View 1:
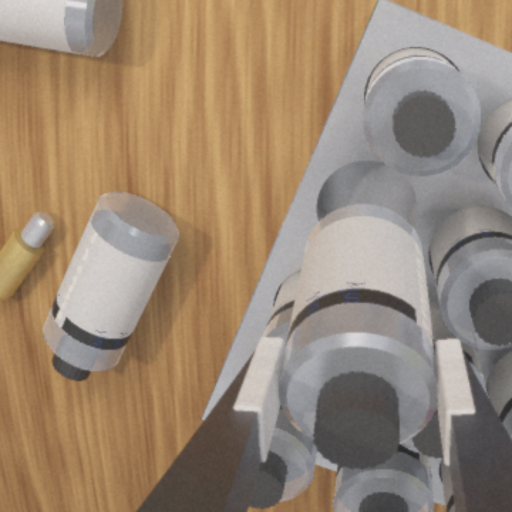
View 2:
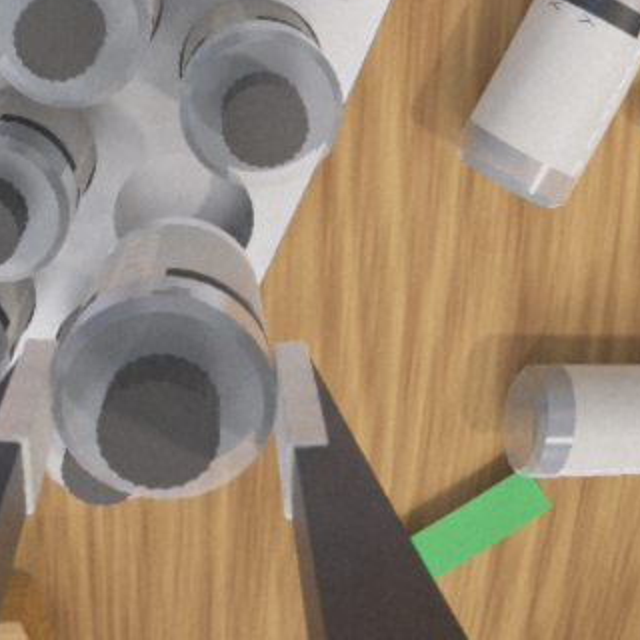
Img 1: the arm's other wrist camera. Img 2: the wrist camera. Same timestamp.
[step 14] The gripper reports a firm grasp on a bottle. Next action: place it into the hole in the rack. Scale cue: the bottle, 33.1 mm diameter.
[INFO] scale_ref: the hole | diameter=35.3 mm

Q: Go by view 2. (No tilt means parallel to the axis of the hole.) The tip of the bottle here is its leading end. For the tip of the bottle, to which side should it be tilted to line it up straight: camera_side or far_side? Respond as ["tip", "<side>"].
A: ["tip", "camera_side"]
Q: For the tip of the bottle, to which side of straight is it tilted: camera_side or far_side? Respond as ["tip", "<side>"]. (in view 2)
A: ["tip", "far_side"]
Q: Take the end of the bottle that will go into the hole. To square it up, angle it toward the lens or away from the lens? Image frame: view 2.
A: Toward the lens
